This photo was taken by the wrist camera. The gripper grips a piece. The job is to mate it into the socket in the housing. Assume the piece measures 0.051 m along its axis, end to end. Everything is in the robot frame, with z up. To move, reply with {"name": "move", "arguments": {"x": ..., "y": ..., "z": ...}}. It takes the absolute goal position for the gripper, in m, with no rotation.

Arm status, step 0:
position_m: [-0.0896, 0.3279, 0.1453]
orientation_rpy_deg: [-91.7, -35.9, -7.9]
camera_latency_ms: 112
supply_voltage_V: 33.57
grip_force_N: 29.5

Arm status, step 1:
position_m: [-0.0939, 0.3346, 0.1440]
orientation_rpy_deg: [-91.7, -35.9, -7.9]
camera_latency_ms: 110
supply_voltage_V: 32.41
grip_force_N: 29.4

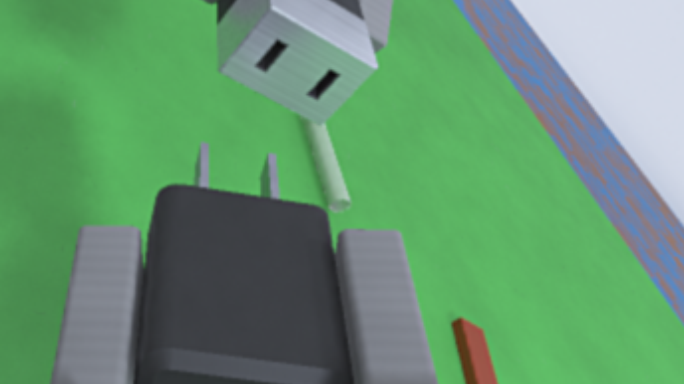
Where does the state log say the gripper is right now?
[-0.0939, 0.3346, 0.1440]
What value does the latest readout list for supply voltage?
32.41 V
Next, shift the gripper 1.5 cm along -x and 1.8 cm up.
{"name": "move", "arguments": {"x": -0.1089, "y": 0.3346, "z": 0.1620}}
